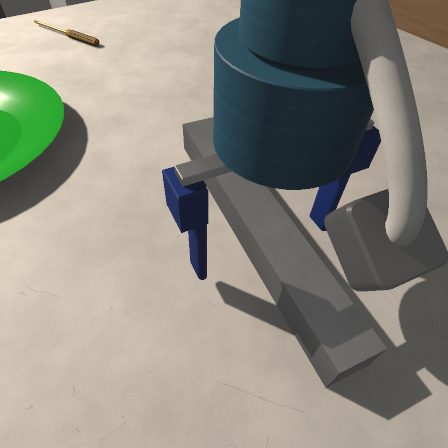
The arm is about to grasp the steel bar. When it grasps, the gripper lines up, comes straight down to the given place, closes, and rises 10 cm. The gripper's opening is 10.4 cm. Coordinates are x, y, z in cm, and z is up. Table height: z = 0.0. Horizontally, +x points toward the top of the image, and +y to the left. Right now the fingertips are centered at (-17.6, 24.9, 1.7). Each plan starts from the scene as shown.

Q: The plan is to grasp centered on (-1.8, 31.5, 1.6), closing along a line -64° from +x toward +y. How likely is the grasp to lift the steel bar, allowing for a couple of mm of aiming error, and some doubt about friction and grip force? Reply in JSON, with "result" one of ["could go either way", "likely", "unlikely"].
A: {"result": "unlikely"}

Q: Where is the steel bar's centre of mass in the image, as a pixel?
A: (256, 220)

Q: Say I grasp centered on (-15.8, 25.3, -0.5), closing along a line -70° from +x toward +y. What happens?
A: A finger hits the table on the way in.

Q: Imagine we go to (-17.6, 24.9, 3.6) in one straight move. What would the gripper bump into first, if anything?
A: Nothing

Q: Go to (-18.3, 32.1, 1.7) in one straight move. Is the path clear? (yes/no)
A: no
